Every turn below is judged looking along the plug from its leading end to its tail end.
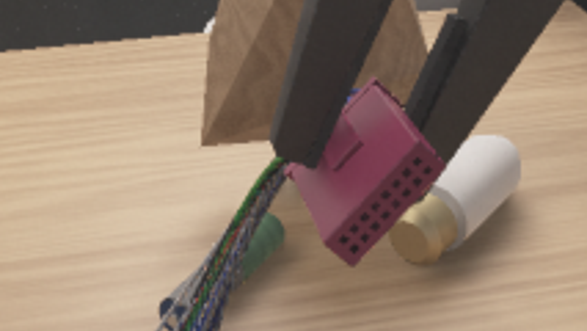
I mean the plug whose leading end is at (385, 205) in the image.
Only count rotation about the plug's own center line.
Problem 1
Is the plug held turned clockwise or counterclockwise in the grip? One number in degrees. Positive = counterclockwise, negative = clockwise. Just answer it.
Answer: -20

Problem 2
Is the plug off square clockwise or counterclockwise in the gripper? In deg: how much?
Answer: Clockwise, 20°
